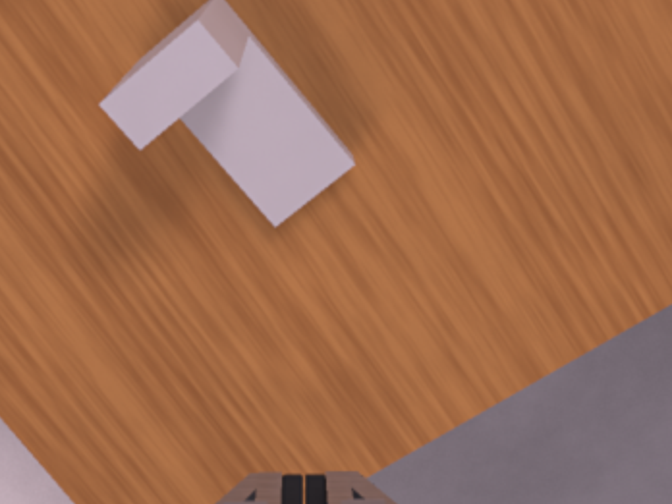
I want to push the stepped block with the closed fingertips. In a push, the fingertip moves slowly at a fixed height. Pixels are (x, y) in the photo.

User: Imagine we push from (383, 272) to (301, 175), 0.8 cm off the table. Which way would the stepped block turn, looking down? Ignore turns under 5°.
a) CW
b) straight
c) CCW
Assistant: b
